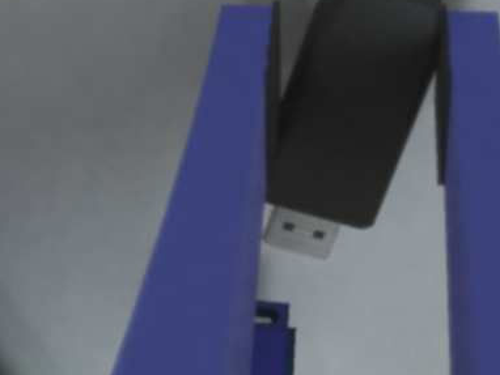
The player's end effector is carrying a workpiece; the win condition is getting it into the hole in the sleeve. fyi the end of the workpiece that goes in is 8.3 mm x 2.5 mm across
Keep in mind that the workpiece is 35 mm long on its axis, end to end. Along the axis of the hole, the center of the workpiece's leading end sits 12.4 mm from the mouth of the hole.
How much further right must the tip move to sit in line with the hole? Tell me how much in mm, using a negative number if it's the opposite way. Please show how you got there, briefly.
Tip at (295, 247), hole at (244, 313)
Gap along the axis ≈ 12.4 mm
Pushed straight in, it lands at (284, 325)
Its miss has a component of 41.8 px right
Scale that way ≈ 8.25 px/mm
Offset = 41.8 / 8.25 = 5.1 mm
So: -5.1

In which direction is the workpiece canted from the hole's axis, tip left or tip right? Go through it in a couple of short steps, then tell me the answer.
Tip at (295, 247)
30 mm back along its center line: (379, 27)
If it were straight, that would be at (323, 32)
The difference has a component of 55.1 px right
At about 9.24 px/mm, that's 55.1 / 9.24 = 6.0 mm
Its tail end leans asin(6.0 / 30) = 12° that way, so its tip points left
So: Left

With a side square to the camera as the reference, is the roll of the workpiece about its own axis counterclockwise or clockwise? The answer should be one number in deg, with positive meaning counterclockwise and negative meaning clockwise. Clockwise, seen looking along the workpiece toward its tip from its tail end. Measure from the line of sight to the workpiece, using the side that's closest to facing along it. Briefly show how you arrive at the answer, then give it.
Across its tip, its midline runs from (261, 238) to (328, 256)
Square to the camera, that would run from (262, 235) to (327, 260)
So it's rolled about 10° counterclockwise
So: +10

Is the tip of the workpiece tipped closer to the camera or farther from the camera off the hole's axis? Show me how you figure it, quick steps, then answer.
If it were straight, the workpiece would be seen about 50° from end-on
It's seen about 58° from end-on
Its tail end leans 58 - 50 = 8° farther from the camera, so its tip points closer to the camera
So: Closer

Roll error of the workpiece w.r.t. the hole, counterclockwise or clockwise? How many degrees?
1° clockwise

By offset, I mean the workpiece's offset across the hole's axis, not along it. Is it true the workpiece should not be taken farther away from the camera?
No

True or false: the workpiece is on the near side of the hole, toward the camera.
True
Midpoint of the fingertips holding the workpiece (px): (358, 50)
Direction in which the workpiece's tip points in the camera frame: [-0.33, 0.87, 0.37]
